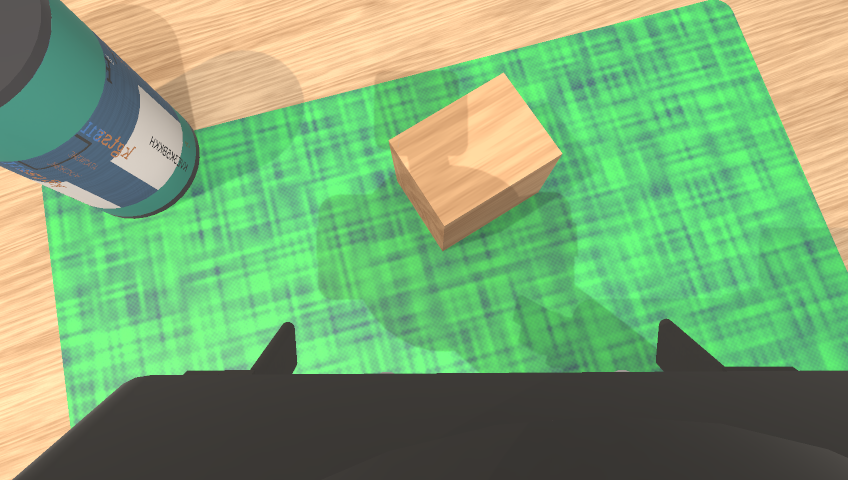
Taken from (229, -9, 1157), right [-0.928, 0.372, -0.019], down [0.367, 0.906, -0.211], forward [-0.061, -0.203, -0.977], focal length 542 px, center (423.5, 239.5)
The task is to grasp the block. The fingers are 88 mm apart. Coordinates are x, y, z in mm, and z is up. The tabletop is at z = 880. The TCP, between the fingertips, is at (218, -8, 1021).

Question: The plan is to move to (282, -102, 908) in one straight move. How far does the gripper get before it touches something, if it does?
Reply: All the way

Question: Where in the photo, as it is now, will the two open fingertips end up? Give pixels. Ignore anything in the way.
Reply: (166, 215) and (349, 213)

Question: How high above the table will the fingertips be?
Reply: 28 mm

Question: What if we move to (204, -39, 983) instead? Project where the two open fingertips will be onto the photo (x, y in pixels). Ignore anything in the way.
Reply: (335, 242) and (604, 239)

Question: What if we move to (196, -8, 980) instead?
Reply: (393, 321) and (666, 318)

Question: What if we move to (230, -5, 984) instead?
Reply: (295, 371) and (579, 369)

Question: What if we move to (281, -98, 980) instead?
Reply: (73, 170) and (325, 167)
